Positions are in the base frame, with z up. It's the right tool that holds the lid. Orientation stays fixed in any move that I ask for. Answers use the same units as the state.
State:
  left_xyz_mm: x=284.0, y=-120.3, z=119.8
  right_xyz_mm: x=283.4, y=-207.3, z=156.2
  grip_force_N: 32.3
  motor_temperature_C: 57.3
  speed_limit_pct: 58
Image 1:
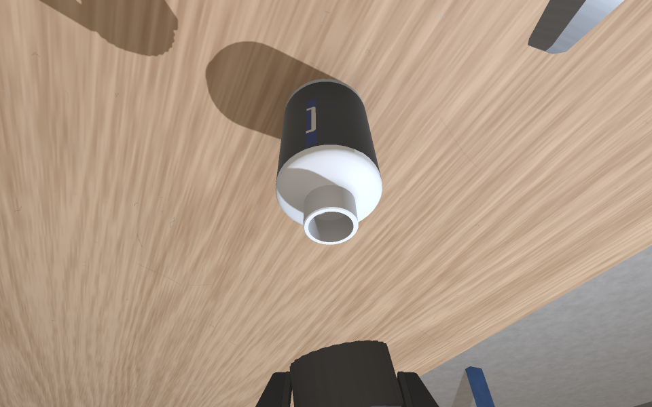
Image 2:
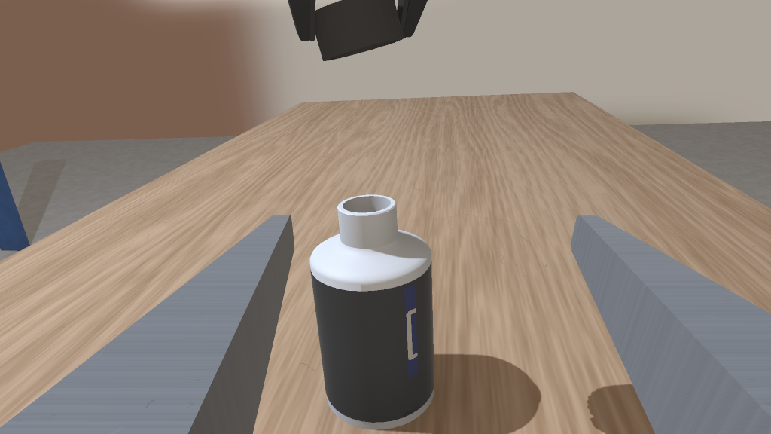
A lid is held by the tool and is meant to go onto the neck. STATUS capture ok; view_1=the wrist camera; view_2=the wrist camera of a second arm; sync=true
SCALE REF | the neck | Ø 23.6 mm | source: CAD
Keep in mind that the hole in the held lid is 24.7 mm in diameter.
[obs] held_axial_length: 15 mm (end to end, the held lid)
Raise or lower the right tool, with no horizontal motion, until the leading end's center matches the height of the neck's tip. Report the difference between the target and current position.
x=0.0, y=0.0, z=-58.6
